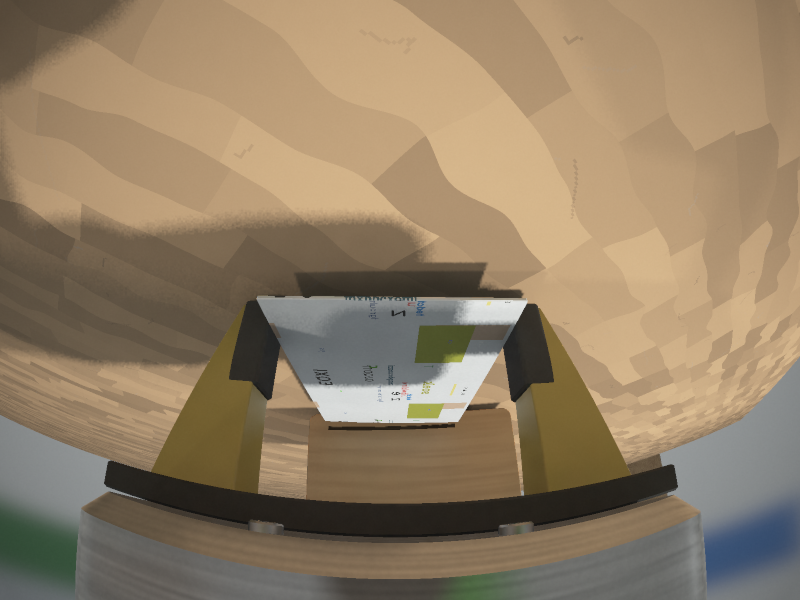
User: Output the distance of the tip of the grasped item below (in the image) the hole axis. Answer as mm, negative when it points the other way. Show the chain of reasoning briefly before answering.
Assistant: Tip at [391, 421], hole at [391, 427]
Gap along the axis ≈ 9.7 mm
Pushed straight in, it lands at [391, 427]
Its miss has a component of 0.2 px up in the image
Scale that way ≈ 2.22 px/mm
Offset = 0.2 / 2.22 = 0.1 mm
Answer: -0.1

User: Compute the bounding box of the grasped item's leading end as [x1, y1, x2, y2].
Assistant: [328, 419, 454, 422]

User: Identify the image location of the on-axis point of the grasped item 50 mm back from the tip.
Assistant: [391, 373]

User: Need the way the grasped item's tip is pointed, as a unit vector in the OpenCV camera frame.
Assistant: [-0.02, 0.58, 0.82]

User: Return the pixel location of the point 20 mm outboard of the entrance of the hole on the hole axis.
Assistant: [391, 415]

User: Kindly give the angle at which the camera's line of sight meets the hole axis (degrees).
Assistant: 14°

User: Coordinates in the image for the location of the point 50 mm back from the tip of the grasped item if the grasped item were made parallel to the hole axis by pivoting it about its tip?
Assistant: [392, 374]
